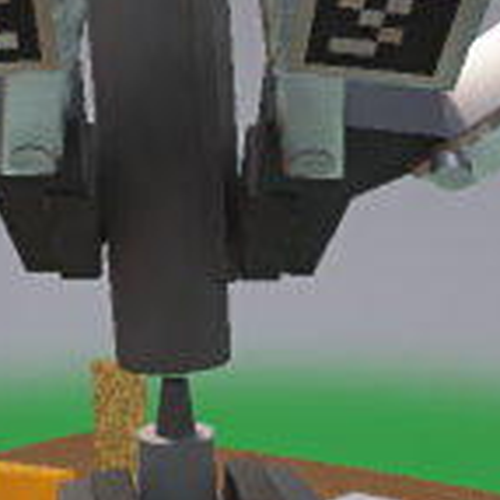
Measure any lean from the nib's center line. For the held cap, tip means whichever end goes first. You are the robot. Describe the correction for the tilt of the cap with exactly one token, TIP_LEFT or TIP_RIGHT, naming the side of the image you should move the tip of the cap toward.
TIP_LEFT
